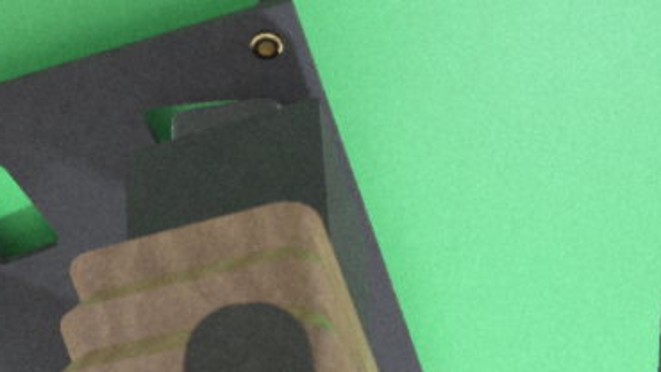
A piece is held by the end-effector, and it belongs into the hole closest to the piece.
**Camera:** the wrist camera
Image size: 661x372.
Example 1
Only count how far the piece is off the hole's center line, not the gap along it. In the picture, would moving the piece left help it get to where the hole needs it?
Yes

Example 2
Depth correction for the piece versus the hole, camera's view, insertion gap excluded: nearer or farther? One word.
farther

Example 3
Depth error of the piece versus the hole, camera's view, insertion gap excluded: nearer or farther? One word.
nearer

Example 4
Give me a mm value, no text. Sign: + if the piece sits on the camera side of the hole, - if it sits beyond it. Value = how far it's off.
2.2

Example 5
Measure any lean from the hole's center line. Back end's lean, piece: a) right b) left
a

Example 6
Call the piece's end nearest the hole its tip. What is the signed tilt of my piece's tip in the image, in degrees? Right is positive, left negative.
-5°

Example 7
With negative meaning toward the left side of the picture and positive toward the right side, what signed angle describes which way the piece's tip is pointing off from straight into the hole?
-5°

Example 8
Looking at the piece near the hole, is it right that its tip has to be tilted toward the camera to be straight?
Yes

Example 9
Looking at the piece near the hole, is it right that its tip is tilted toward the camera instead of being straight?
No

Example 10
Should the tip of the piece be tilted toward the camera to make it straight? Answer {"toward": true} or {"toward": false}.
{"toward": true}
